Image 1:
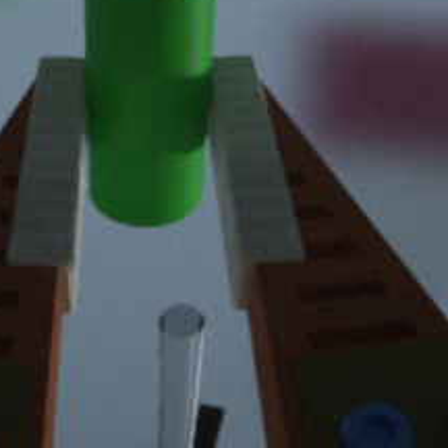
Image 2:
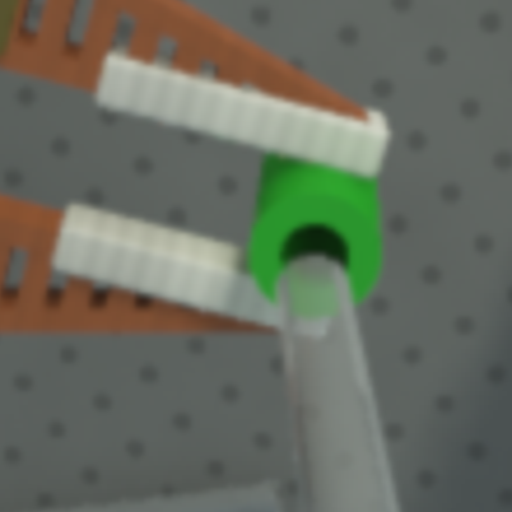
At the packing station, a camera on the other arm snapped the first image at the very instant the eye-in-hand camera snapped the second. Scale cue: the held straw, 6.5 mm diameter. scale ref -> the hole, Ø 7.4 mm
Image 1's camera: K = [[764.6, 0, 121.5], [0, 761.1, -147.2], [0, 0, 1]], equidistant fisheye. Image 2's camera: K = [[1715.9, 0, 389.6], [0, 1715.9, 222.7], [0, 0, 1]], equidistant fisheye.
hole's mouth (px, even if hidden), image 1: [145, 189]
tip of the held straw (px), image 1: [181, 321]
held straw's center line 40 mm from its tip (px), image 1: [174, 439]
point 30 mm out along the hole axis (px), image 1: [142, 334]
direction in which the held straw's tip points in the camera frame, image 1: [-0.02, -0.94, -0.34]
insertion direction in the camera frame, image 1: [0.00, -0.96, -0.27]
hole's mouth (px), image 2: [315, 256]
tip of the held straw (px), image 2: [312, 290]
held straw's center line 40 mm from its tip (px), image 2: [346, 494]
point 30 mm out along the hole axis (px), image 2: [310, 369]
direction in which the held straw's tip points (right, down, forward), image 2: [-0.10, -0.31, 0.94]
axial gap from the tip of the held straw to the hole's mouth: 25.1 mm
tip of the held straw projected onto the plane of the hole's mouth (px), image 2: [316, 204]
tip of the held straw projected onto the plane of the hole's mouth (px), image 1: [190, 196]
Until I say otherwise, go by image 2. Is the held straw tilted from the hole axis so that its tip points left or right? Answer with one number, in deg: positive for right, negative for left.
-4
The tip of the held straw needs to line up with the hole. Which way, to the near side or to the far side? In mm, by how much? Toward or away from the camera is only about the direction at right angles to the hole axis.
far side, 5.6 mm
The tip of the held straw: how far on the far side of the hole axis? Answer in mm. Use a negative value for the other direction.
-5.6
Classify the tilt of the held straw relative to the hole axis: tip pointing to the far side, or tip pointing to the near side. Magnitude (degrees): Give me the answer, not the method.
0 degrees
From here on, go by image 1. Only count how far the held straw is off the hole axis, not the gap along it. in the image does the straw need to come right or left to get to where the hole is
left
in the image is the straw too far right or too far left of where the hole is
too far right
